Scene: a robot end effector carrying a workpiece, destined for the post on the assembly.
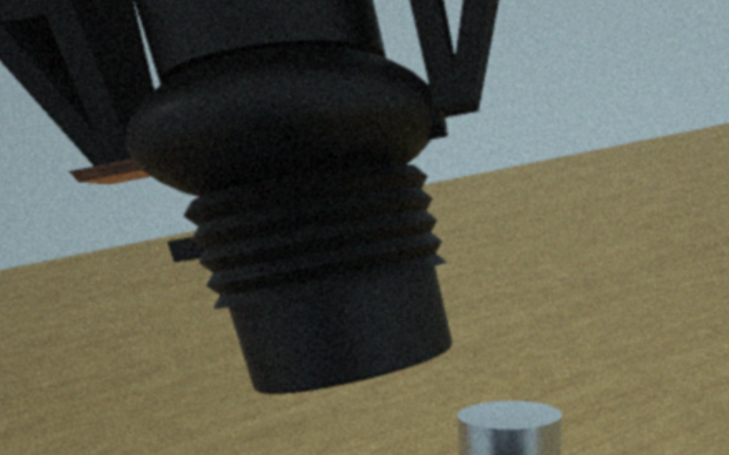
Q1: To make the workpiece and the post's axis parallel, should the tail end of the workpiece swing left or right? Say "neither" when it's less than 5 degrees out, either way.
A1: right
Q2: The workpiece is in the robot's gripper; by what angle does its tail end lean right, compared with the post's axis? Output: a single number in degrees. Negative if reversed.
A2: -11
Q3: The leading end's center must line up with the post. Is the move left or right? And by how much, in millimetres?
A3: 15 mm right
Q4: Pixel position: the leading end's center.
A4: (356, 366)
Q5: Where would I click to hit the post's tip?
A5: (509, 414)
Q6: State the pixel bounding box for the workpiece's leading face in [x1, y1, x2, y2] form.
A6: [254, 341, 453, 395]
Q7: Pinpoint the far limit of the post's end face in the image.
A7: (504, 401)
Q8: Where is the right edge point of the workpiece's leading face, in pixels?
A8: (453, 345)
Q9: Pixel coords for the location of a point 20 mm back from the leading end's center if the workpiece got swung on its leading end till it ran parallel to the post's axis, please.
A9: (343, 155)
